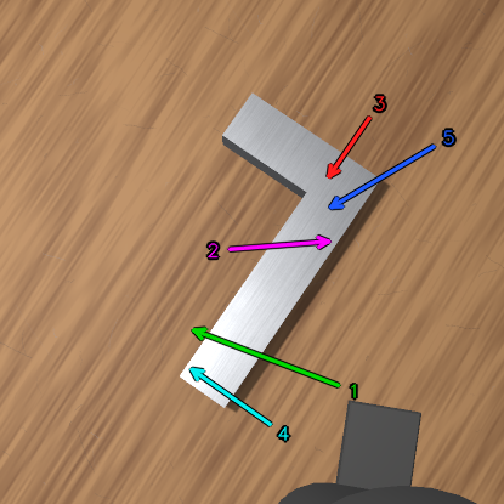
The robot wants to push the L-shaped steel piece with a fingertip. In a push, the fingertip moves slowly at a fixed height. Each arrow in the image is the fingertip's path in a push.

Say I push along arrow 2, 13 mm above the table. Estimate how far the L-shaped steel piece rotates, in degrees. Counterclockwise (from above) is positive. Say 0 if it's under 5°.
25
